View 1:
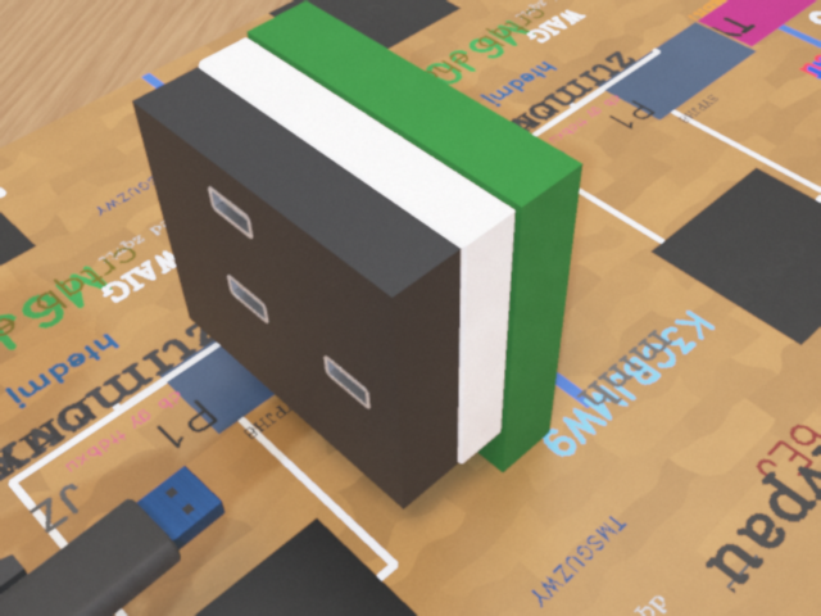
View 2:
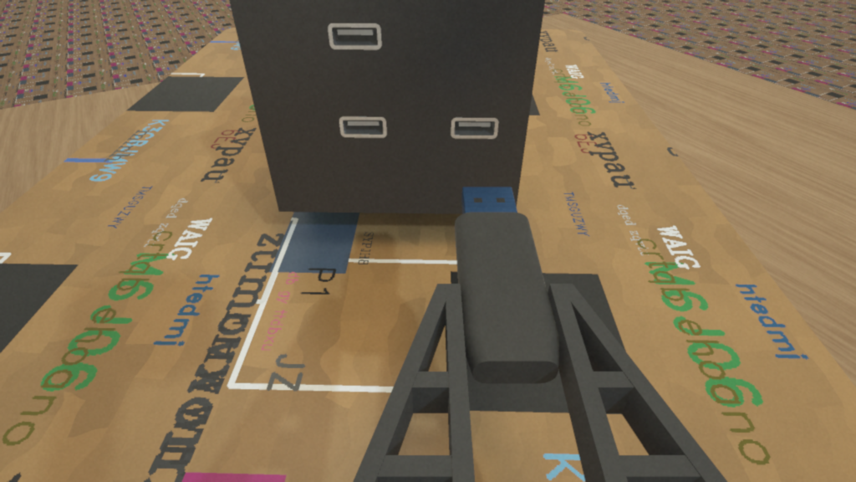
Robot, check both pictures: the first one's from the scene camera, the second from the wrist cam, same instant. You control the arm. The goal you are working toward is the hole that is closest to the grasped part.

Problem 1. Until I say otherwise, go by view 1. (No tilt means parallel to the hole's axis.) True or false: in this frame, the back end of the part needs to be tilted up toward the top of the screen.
True

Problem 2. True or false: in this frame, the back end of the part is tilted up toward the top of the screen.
False

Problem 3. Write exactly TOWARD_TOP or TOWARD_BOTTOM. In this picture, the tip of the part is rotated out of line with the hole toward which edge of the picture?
TOWARD_TOP

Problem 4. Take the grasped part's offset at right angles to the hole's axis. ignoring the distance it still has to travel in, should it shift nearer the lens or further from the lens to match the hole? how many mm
further from the lens, 1 mm

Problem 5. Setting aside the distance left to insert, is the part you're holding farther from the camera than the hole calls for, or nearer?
Nearer

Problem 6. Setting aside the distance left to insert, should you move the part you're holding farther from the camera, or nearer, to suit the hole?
Farther
